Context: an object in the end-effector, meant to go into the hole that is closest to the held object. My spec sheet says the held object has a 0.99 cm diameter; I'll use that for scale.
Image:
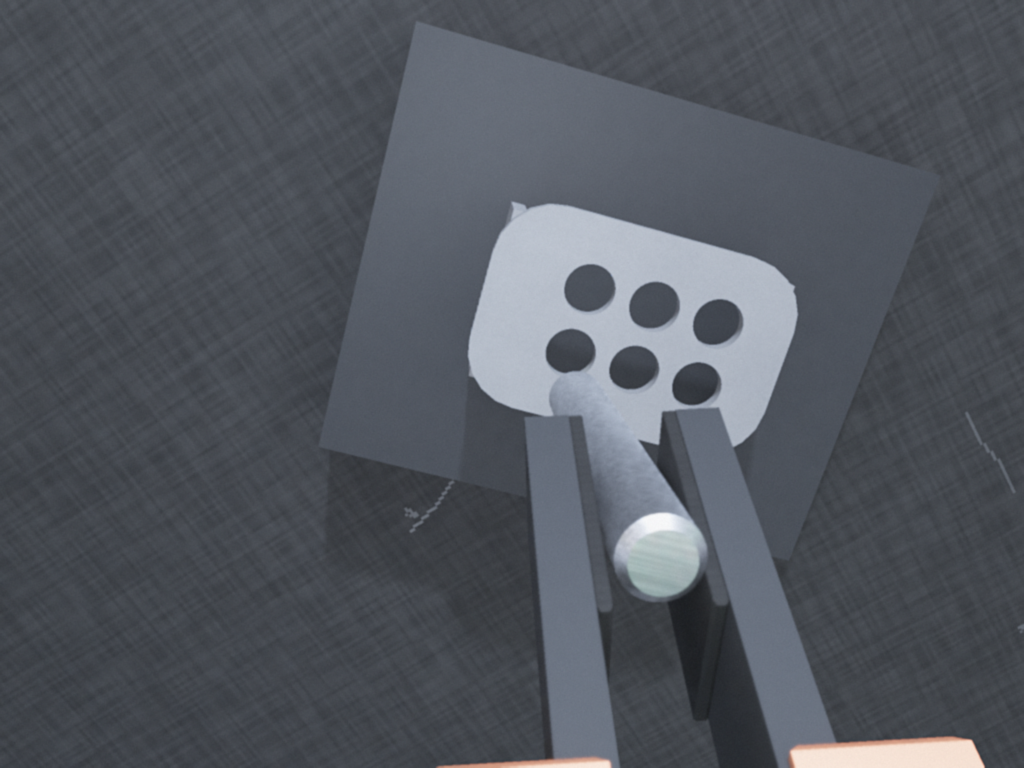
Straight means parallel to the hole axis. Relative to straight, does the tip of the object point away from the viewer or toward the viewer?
away
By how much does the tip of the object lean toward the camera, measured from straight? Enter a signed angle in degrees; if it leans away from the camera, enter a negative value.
-3.1°
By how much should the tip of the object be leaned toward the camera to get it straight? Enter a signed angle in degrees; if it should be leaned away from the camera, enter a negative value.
3.1°
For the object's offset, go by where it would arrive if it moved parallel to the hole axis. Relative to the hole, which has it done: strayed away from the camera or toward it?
away
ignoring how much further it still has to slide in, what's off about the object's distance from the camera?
it's too far
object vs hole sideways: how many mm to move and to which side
1.9 mm, right
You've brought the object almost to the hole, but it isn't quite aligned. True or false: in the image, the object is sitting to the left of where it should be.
True
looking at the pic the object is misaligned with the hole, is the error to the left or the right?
to the left
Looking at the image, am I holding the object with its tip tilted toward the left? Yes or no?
Yes
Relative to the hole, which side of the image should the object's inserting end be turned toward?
Right
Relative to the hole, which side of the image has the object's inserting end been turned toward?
Left
